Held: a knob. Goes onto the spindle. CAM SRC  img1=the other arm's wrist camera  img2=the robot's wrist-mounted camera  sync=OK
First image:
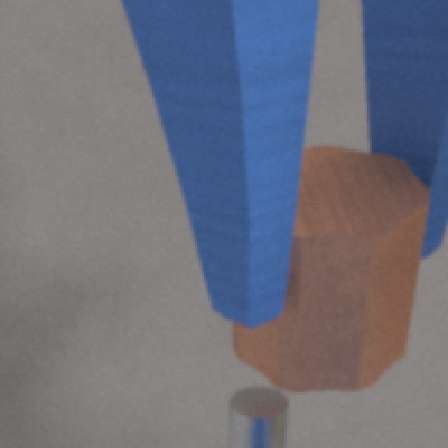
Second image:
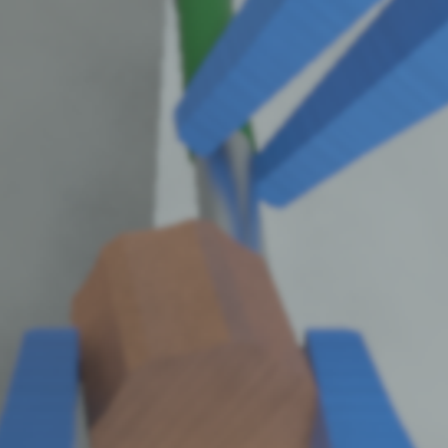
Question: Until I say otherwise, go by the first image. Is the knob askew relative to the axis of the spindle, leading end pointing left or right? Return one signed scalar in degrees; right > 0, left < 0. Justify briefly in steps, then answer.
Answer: Leading end at [319, 341]
20 mm back along its center line: [327, 210]
If it were straight, that would be at [331, 200]
The difference has a component of 3.7 px left
At about 8.1 px/mm, that's 3.7 / 8.1 = 0.5 mm
Its back end leans asin(0.5 / 20) = 1° that way, so its leading end points right
Answer: 1
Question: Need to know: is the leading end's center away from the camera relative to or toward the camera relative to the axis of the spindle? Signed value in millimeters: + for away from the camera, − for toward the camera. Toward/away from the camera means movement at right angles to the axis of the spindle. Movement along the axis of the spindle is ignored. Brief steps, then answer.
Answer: The first image: leading end at [319, 341], spindle at [259, 401]
The second image: leading end at [172, 303], spindle at [237, 279]
Let g be the gap along the axis, d the offset away from the first image's camera, and s the offset to the right in the first image
s ≈ 7.8 mm
In the first image it looks 8.7 mm out along the axis: 0.85 g + 0.53 d - 0.02 s = 8.7
In the second image it looks -7.9 mm across the axis (right is positive): -0.82 d - 0.57 s = -7.9
Solving: g = 7.8 mm, d = 4.2 mm
Answer: 4.2
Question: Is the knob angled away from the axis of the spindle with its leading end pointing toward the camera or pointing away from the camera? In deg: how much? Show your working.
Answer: If it were straight, the knob would be seen about 62° from end-on
It's seen about 54° from end-on
Its back end leans 62 - 54 = 8° toward the camera, so its leading end points away from the camera
Answer: Away, 8 degrees
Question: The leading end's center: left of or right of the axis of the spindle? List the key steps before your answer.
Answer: Leading end at [319, 341], spindle at [259, 401]
Gap along the axis ≈ 7.9 mm
Pushed straight on, it lands at [314, 389]
Its miss has a component of 54.6 px right
Scale that way ≈ 6.98 px/mm
Offset = 54.6 / 6.98 = 7.8 mm
Answer: Right
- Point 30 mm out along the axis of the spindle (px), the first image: [268, 192]
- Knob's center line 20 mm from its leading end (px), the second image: [202, 416]
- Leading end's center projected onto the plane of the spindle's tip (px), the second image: [169, 261]
